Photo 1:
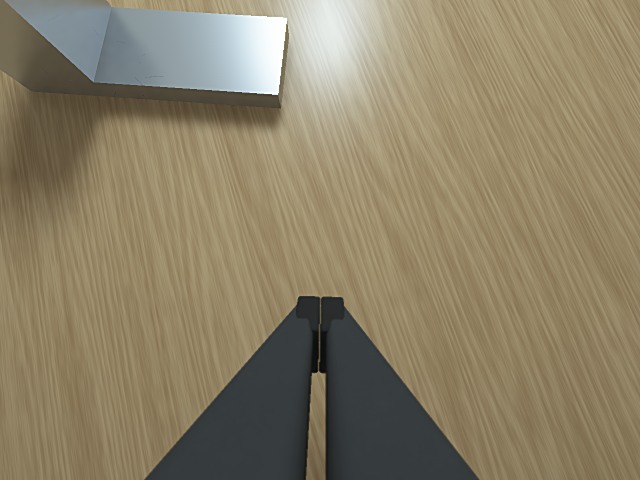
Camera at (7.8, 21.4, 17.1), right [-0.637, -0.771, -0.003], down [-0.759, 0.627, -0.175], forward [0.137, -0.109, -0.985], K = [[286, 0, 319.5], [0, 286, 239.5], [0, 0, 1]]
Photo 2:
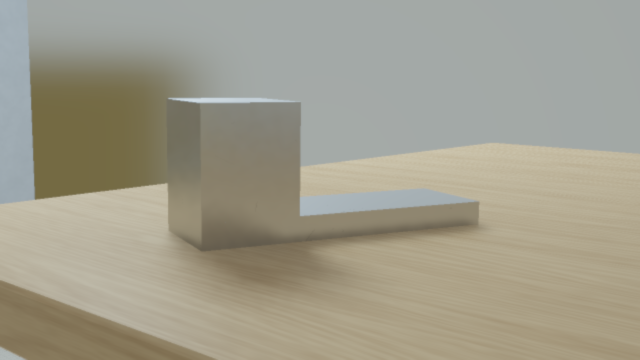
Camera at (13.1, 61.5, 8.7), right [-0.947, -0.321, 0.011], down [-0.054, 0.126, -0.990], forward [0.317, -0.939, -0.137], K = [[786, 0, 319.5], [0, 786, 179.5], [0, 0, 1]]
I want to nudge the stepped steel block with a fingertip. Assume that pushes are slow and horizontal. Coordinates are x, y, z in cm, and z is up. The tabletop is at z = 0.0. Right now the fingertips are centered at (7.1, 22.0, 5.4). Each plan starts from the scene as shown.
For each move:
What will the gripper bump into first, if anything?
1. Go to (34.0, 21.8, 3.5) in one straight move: The stepped steel block
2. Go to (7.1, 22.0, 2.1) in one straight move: Nothing
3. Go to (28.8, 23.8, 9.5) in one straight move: Nothing
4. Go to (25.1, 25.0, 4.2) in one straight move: Nothing
